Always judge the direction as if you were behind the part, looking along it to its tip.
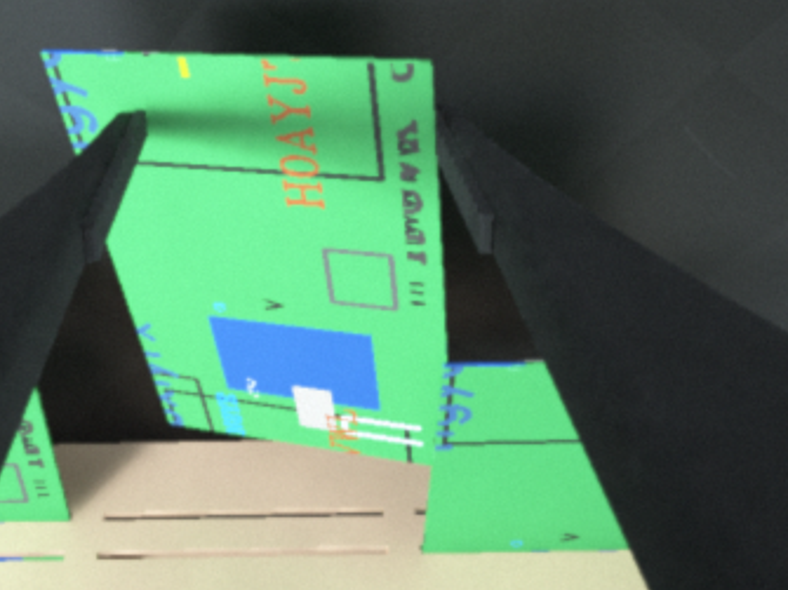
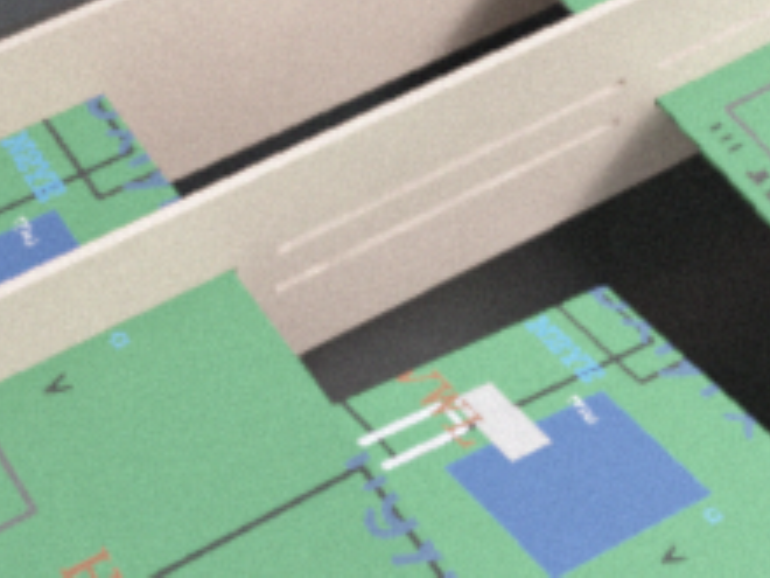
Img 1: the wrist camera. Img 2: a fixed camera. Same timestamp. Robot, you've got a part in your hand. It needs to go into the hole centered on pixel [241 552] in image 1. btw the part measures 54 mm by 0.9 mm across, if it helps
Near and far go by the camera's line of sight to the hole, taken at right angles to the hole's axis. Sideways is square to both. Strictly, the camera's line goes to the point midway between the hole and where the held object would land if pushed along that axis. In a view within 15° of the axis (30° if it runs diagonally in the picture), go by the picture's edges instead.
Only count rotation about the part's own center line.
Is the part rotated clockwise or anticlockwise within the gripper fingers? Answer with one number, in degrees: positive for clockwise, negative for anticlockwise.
15.8
